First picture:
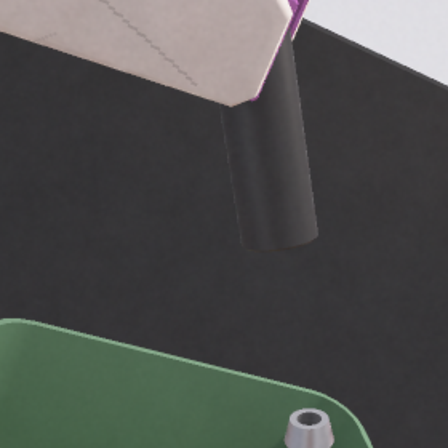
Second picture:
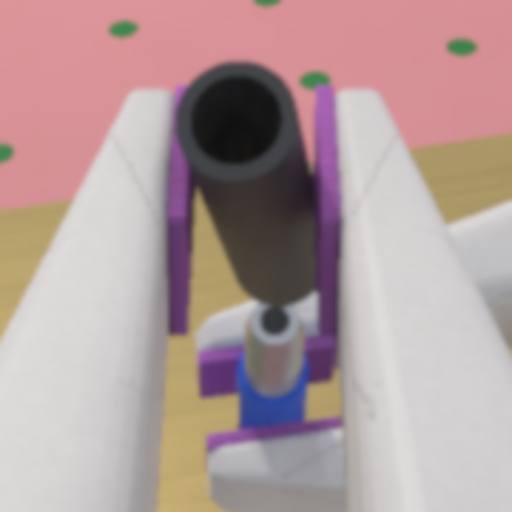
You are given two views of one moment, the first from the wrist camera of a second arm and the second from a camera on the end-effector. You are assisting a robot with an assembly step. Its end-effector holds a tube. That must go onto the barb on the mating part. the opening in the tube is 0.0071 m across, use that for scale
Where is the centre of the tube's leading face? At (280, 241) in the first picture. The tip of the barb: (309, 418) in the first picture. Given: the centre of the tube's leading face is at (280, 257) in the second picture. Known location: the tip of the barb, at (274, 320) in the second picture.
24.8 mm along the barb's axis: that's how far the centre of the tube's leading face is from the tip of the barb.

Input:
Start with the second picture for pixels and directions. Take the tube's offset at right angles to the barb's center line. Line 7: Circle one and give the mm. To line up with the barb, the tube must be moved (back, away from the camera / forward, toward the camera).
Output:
Back, away from the camera, 3.7 mm

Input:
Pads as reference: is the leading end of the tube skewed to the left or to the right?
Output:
right

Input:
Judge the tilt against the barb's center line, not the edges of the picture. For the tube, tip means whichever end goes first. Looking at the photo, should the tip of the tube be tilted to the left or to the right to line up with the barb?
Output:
To the left.

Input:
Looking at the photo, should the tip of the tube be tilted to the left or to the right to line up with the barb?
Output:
To the left.

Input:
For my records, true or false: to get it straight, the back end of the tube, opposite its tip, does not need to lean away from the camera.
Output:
False

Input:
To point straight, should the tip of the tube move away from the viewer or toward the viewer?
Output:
toward
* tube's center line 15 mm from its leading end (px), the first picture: (261, 118)
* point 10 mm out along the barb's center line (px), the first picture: (309, 351)
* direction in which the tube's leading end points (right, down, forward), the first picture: [0.13, 0.95, 0.29]
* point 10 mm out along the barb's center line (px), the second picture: (276, 283)
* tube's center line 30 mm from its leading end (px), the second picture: (249, 159)
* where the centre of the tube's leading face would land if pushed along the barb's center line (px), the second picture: (277, 354)
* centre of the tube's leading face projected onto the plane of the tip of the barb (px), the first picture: (281, 417)

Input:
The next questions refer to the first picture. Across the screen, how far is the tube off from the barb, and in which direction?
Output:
3.7 mm to the left

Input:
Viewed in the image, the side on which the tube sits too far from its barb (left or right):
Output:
Left
